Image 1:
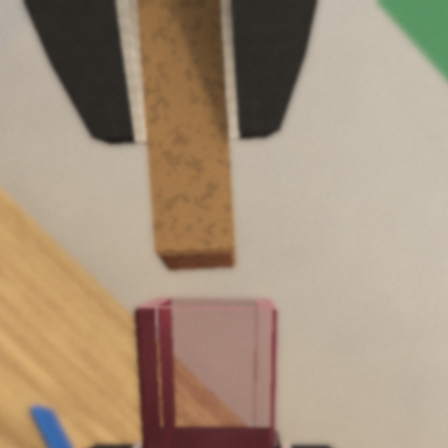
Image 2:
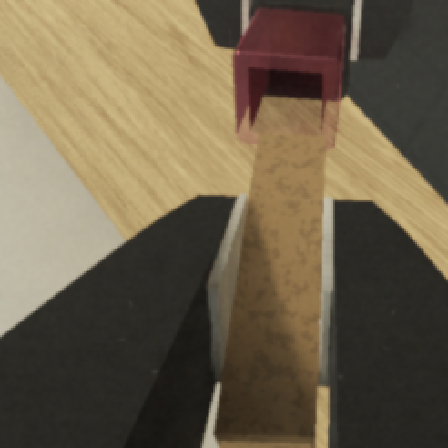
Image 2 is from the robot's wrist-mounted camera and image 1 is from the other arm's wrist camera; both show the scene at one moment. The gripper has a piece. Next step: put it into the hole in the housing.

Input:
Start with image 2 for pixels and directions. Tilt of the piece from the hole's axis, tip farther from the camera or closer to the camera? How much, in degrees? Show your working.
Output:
If it were straight, the piece would be seen about 34° from end-on
It's seen about 47° from end-on
Its back end leans 47 - 34 = 13° farther from the camera, so its tip points closer to the camera
So: Closer, 13°
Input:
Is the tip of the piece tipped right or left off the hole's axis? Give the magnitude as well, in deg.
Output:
Left, 6°
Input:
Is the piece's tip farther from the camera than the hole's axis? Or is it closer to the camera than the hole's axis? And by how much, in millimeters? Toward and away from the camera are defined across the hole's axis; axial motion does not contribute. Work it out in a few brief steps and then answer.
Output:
Image 2: tip at (293, 154), hole at (285, 104)
Image 1: tip at (198, 262), hole at (210, 302)
Let g be the gap along the axis, d the offset away from image 2's camera, and s the offset to the right in image 2
s ≈ 3.9 mm
In image 2 it looks 8.8 mm out along the axis: 0.49 g + 0.87 d - 0.03 s = 8.8
In image 1 it looks 6.5 mm out along the axis: 1.0 g + 0.08 d + 0.02 s = 6.5
Solving: g = 5.9 mm, d = 6.9 mm
So: Farther, 6.9 mm
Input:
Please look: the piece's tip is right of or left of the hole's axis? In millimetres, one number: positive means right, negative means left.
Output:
3.9
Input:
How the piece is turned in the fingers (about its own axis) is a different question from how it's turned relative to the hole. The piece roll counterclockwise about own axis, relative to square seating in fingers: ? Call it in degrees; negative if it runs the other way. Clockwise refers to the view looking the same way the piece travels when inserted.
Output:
0
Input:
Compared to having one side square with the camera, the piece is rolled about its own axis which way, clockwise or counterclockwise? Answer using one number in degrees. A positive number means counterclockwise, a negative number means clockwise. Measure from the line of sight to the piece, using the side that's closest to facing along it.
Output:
4
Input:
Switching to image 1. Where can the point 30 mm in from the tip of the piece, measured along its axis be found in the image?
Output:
(186, 72)
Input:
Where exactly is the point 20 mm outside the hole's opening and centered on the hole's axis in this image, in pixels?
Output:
(208, 159)
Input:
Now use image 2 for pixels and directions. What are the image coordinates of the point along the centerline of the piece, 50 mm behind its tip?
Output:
(268, 434)
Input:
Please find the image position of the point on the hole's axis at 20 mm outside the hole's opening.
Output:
(268, 162)
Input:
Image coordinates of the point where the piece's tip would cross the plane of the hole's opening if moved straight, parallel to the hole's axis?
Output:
(297, 138)
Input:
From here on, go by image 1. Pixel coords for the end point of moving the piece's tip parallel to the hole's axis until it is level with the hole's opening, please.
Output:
(199, 298)
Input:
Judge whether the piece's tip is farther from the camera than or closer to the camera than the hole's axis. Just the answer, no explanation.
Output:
Farther
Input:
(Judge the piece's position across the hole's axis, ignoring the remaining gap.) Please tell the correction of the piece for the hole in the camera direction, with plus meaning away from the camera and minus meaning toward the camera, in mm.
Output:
-7.8 mm
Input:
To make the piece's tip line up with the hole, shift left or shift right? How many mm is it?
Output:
Right, 1.7 mm
